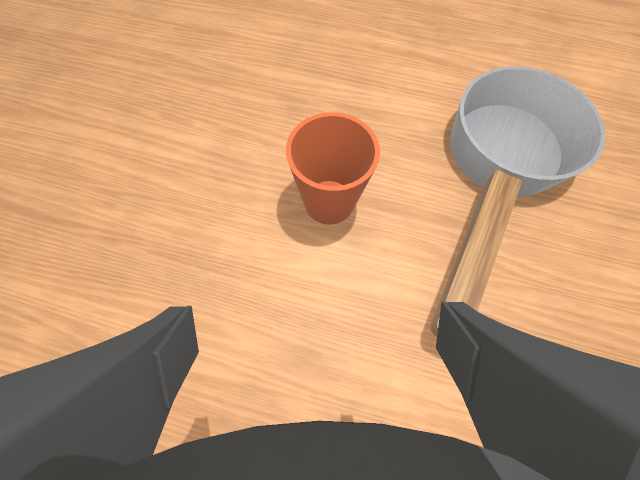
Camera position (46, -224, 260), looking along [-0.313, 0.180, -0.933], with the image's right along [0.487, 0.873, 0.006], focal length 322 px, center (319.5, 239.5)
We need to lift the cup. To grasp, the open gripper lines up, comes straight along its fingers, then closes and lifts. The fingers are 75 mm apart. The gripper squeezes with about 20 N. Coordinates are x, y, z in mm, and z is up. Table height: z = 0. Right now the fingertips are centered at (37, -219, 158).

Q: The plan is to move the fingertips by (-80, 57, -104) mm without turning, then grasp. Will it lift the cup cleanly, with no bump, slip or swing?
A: No
